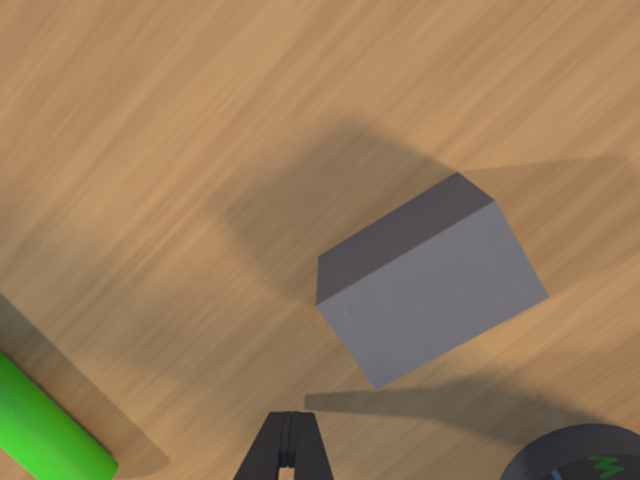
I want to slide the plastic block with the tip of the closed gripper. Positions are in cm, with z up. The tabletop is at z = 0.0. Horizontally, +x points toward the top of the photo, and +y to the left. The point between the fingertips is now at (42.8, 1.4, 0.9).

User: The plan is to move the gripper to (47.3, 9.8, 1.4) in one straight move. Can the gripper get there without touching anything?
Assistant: Yes.

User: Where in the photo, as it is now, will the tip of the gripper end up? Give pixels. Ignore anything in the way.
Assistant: (7, 303)
